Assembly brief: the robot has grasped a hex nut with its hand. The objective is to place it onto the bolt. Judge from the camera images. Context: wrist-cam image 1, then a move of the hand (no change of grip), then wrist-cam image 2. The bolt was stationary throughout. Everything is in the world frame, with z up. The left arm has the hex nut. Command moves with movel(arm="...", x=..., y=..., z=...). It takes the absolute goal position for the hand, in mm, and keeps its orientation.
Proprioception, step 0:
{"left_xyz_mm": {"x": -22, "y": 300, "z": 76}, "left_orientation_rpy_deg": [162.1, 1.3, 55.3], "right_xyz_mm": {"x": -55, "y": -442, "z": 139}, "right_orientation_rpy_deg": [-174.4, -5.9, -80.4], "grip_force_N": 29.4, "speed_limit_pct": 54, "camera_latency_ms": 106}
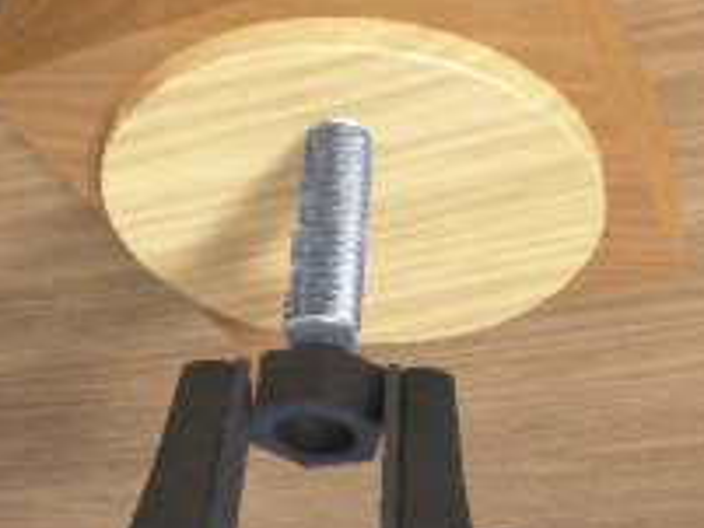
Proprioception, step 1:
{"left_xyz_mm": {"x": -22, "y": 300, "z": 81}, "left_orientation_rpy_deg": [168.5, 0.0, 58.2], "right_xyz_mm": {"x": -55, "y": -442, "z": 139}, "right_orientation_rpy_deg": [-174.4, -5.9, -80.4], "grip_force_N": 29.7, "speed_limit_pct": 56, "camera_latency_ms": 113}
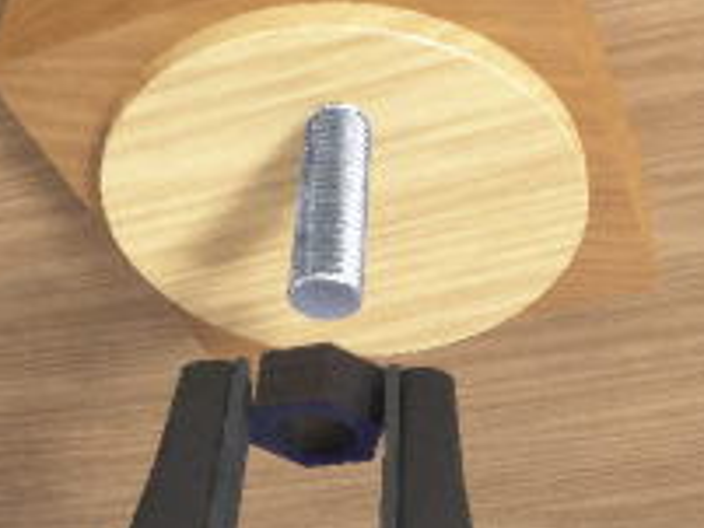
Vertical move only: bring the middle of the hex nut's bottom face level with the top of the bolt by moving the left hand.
movel(arm="left", x=-22, y=300, z=72)
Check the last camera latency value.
113 ms
